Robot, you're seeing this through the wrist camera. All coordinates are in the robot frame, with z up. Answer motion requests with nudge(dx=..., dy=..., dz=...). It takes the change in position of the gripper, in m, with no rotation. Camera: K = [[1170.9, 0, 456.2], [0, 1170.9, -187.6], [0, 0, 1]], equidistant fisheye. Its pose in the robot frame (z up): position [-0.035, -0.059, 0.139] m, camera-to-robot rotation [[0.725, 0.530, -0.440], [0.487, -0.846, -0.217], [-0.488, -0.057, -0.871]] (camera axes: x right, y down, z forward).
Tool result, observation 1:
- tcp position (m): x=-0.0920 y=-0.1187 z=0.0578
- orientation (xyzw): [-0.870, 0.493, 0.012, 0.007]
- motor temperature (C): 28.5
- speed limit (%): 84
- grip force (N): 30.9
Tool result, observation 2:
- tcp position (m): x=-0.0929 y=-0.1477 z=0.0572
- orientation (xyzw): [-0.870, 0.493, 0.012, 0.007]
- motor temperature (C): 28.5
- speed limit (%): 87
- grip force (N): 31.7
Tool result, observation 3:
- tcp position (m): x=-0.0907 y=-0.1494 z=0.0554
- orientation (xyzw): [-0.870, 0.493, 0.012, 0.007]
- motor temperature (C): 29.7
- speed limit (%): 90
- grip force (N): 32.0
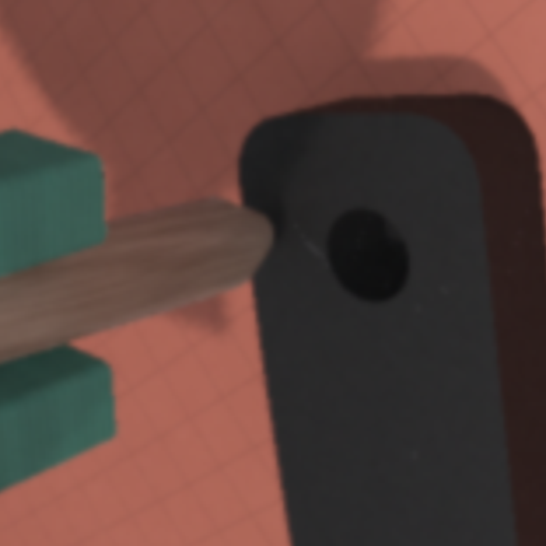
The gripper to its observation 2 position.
nudge(dx=-0.0022, dy=0.0017, dz=0.0018)
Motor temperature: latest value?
29.7 C
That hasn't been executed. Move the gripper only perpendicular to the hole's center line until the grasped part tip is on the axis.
nudge(dx=0.0145, dy=0.0091, dz=0.0000)
